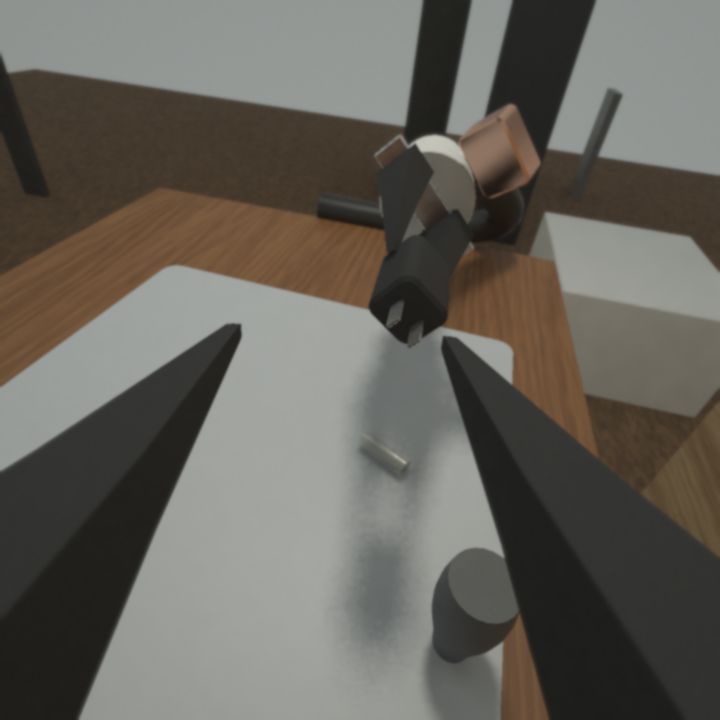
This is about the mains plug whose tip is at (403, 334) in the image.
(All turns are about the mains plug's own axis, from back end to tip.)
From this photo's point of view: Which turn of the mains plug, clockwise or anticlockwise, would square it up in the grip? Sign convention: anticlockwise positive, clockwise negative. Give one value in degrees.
-6
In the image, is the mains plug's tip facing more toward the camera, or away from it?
Toward
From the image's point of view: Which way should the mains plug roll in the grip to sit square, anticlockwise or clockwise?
Clockwise
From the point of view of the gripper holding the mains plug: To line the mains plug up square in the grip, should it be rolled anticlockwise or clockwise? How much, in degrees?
Anticlockwise, 6 degrees
